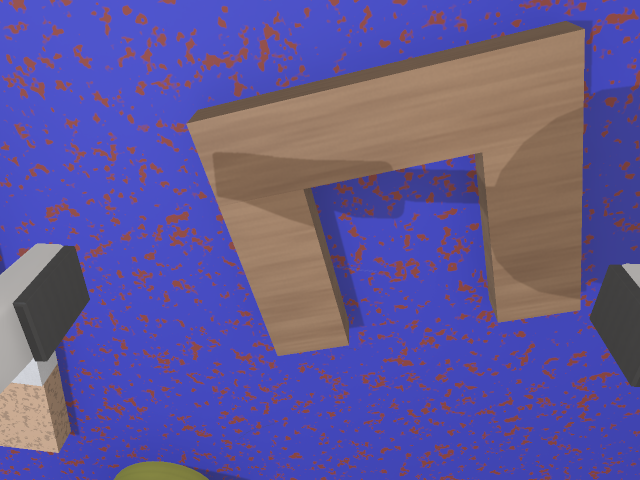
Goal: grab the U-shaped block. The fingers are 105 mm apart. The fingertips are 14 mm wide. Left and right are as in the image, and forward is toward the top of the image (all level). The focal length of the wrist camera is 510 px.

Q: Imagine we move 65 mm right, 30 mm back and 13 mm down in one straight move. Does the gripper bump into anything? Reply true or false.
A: false
